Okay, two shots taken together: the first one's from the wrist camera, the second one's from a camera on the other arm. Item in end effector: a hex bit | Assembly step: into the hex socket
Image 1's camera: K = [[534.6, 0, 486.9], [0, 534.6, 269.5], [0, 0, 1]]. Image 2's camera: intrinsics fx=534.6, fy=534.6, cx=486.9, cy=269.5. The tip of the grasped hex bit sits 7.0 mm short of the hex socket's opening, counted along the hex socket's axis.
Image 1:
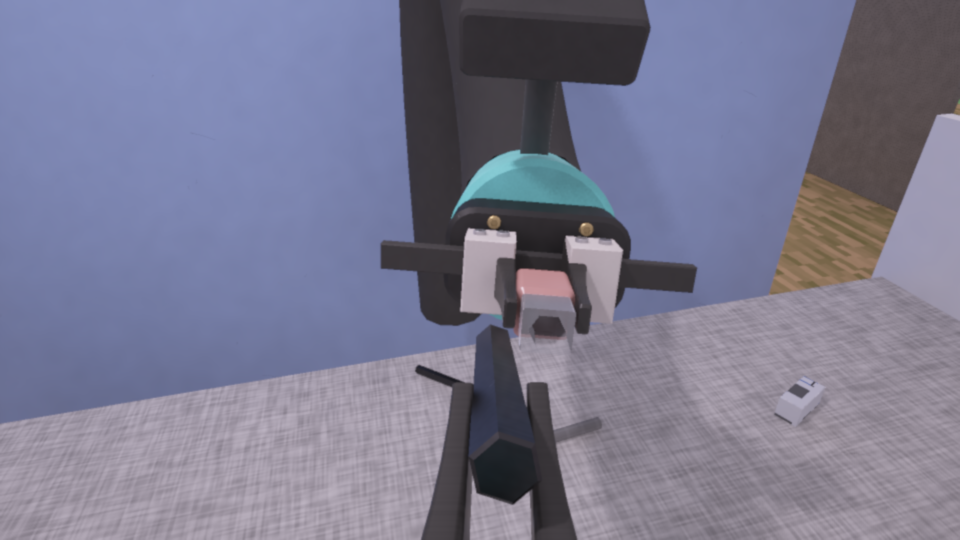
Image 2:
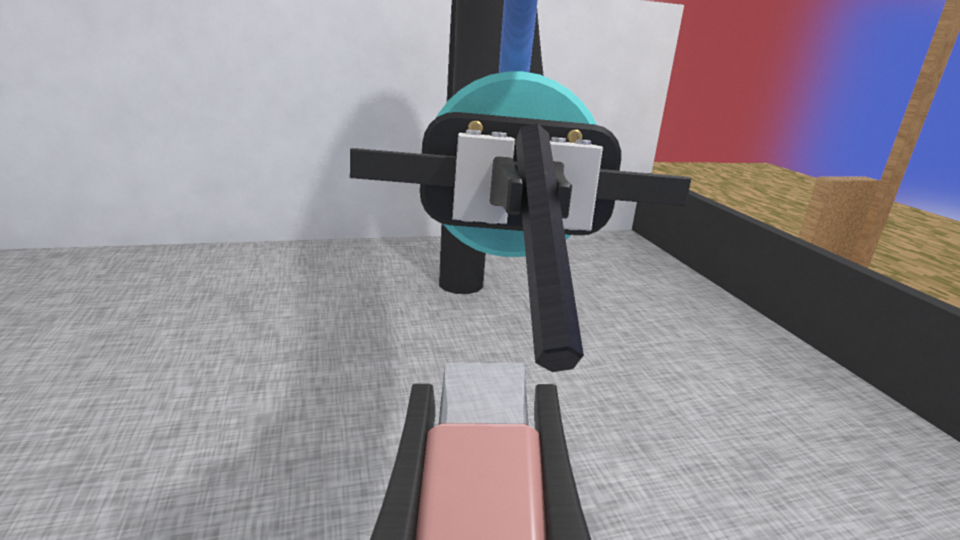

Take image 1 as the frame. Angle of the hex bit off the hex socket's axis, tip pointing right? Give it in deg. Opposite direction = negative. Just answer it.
-3
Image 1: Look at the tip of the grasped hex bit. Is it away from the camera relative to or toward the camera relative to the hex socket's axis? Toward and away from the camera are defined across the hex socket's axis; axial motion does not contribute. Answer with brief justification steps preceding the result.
Image 1: tip at x=493, y=341, hex socket at x=547, y=332
Image 2: tip at x=559, y=361, hex socket at x=484, y=387
Let g be the gap along the axis, d the offset away from image 1's camera, and s the offset to the right in image 1
s ≈ -14.2 mm
In image 1 it looks 0.0 mm out along the axis: 0.39 g + 0.92 d + 0.12 s = 0.0
In image 2 it looks 5.0 mm out along the axis: 0.77 g - 0.63 d + 0.08 s = 5.0
Solving: g = 7.0 mm, d = -1.1 mm
So: Toward
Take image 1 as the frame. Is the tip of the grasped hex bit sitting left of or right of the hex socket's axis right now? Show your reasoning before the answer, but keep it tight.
Tip at x=493, y=341, hex socket at x=547, y=332
Gap along the axis ≈ 7.0 mm
Pushed straight in, it lands at x=494, y=331
Its miss has a component of 52.8 px left
Scale that way ≈ 3.72 px/mm
Offset = 52.8 / 3.72 = 14.2 mm
So: Left
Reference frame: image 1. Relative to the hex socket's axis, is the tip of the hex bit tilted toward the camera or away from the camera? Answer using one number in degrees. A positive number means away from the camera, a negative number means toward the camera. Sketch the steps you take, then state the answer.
Tip at x=493, y=341
50 mm back along its center line: x=499, y=406
If it were straight, that would be at x=486, y=461
The difference has a component of 50.4 px toward the camera
At about 5.33 px/mm, that's 50.4 / 5.33 = 9.5 mm
Its tail end leans asin(9.5 / 50) = 11° that way, so its tip points away from the camera
So: 11
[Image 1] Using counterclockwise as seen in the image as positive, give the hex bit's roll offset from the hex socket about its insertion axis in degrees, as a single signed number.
-14
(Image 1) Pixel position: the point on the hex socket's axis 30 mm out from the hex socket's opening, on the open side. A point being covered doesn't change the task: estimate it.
x=557, y=385
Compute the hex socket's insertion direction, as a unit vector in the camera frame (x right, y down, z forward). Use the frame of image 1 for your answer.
[0.03, -0.27, 0.96]
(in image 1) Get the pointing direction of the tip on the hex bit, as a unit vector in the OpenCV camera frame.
[-0.01, -0.08, 1.00]
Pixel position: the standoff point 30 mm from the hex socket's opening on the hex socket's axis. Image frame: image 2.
x=487, y=282
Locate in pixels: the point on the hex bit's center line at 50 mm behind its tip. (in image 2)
x=538, y=190
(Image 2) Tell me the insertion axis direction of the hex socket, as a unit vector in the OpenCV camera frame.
[-0.01, 0.61, -0.79]
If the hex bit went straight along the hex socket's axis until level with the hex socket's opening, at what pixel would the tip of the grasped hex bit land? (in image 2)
x=563, y=390
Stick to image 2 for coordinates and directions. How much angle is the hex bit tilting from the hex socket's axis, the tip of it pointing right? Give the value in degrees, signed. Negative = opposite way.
1
